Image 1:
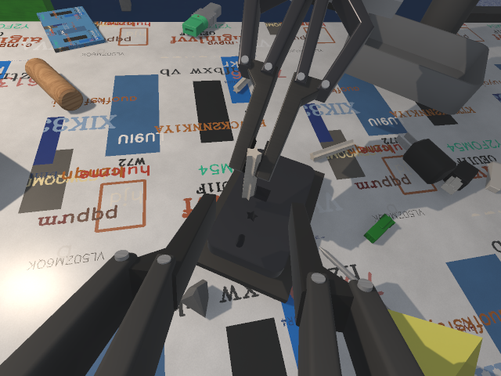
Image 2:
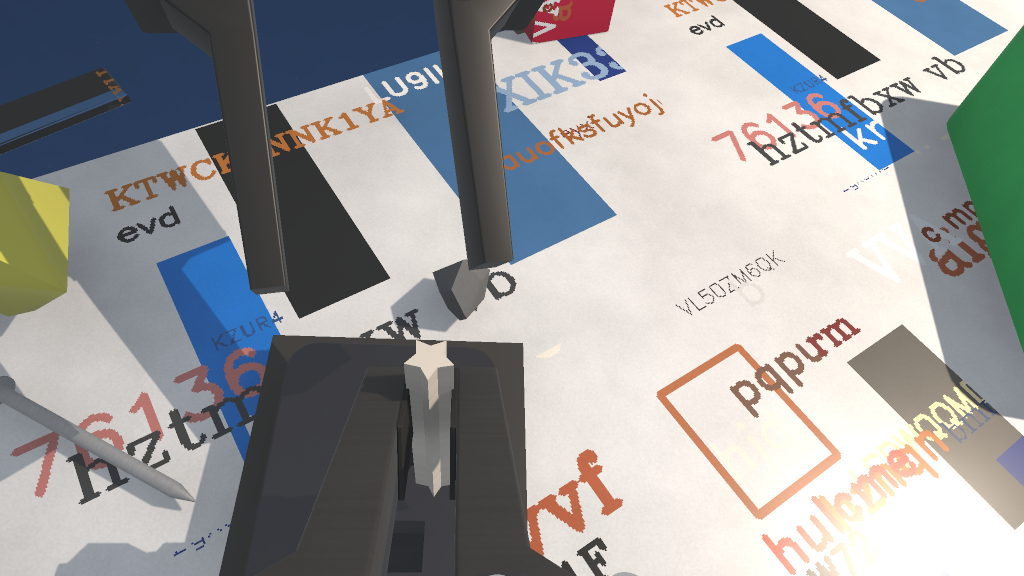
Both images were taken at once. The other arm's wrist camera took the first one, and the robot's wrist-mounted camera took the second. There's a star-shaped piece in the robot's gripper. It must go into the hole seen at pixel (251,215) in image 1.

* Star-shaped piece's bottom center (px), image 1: (247, 194)
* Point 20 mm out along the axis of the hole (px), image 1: (254, 201)
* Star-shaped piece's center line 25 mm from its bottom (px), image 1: (250, 176)
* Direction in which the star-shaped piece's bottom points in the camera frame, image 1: [-0.07, 0.48, 0.87]
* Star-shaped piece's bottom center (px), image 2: (435, 477)
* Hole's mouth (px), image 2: (405, 457)
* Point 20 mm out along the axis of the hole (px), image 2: (402, 426)
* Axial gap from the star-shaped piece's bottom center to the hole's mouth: 11 mm
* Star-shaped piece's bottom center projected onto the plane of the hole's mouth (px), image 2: (435, 492)
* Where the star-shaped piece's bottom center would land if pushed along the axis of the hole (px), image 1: (246, 202)
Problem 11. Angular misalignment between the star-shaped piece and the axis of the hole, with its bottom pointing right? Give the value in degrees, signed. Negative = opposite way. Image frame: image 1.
0
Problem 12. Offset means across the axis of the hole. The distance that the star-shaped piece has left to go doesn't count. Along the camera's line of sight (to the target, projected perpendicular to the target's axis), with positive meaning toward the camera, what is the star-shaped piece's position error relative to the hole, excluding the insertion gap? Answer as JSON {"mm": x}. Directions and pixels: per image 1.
{"mm": -11}
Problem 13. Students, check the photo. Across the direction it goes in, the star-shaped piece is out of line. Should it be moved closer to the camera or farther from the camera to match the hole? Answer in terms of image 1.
Closer
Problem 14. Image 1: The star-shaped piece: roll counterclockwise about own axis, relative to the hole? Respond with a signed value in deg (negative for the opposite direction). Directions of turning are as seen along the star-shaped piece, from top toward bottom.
-1
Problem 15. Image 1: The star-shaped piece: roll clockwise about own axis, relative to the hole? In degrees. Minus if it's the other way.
1
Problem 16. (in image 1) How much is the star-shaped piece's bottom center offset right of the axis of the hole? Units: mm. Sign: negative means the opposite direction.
-6
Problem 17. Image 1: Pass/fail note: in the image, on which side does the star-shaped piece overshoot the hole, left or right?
Left
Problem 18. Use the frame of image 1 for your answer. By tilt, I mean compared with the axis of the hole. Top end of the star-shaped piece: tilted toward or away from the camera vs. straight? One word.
toward
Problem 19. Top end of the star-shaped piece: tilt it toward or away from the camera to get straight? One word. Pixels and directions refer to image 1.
away
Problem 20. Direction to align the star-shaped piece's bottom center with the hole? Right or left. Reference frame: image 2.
Left
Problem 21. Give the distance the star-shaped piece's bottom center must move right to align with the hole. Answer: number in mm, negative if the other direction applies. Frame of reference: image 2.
-7
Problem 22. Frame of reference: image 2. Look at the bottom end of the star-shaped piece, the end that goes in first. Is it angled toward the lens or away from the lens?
toward
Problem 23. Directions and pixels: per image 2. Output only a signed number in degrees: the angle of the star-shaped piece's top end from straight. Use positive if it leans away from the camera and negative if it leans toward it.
5
